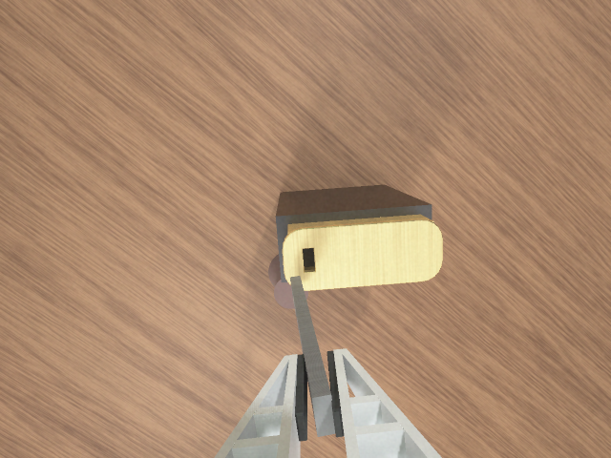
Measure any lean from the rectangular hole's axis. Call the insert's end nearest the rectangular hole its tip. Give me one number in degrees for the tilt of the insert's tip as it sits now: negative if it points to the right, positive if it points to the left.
+3°
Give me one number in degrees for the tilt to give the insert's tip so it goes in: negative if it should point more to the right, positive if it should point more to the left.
-3°
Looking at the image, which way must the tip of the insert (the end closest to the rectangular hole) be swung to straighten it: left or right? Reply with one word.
right
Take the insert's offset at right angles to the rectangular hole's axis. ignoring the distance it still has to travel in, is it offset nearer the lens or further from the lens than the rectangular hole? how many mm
further from the lens, 11 mm
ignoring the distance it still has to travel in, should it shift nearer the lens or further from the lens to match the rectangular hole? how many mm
nearer the lens, 11 mm
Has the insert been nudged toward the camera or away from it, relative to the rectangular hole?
Away from it
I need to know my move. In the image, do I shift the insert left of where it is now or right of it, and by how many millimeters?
Right of it, 7 mm
